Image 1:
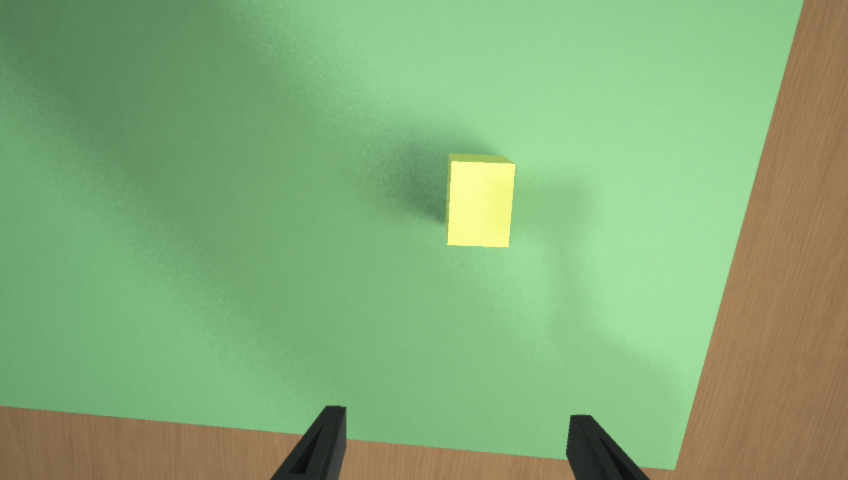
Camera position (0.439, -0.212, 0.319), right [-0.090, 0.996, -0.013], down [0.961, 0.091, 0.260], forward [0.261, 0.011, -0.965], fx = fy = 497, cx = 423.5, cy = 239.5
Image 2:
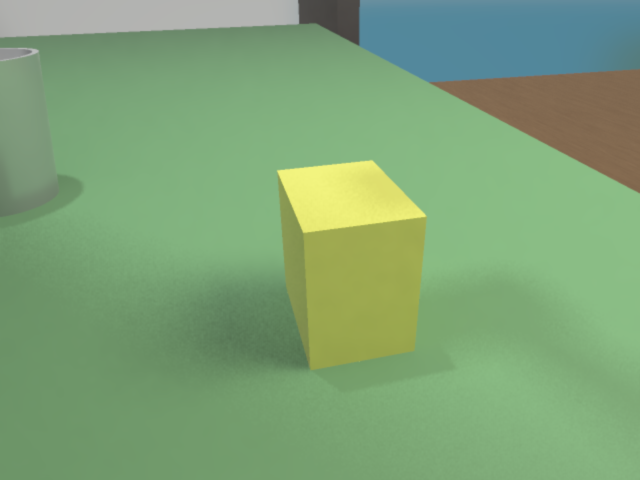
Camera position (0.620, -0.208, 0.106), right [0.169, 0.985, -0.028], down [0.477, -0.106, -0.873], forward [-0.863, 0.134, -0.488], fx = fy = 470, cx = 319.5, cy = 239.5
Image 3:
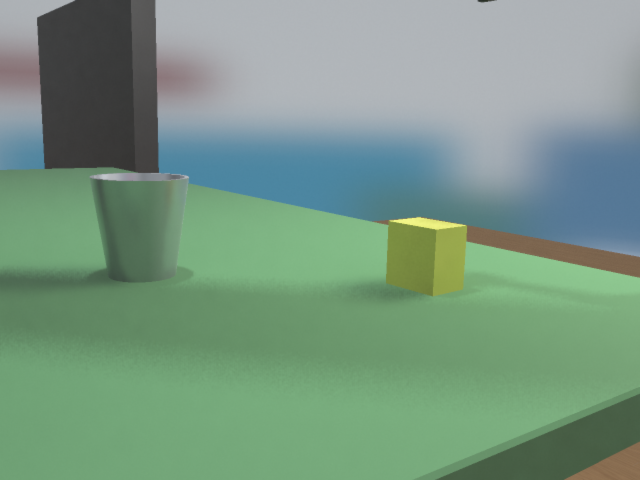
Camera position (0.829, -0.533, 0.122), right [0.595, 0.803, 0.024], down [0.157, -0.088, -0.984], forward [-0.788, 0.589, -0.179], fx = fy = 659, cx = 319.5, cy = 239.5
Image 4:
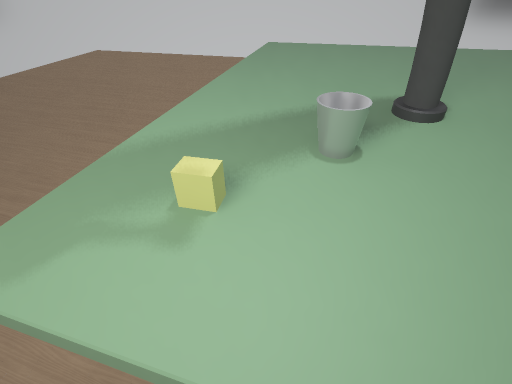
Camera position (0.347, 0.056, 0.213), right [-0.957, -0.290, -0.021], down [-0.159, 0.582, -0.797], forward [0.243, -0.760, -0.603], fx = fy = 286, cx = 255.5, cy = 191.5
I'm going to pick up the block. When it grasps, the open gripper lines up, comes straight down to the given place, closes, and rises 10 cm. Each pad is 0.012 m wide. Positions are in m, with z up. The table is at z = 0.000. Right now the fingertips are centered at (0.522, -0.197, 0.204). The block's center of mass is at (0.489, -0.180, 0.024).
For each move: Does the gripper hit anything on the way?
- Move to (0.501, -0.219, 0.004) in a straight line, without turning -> Yes
